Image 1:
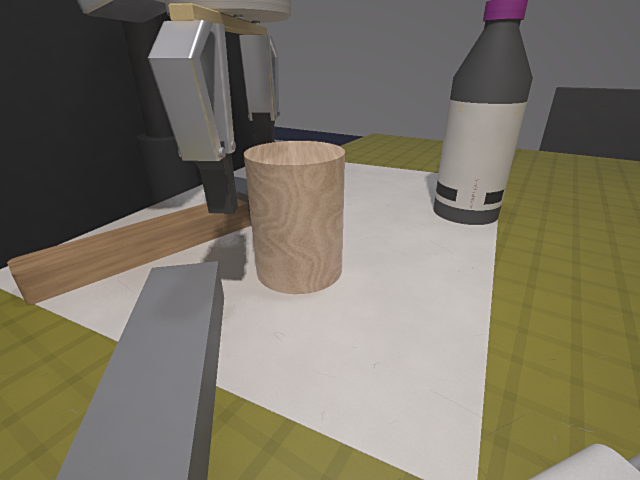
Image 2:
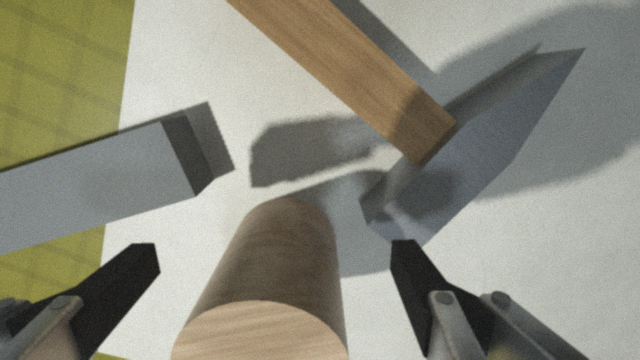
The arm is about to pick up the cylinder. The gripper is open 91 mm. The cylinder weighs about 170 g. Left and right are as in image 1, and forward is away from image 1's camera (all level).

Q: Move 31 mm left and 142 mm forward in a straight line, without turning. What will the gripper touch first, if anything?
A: Nothing
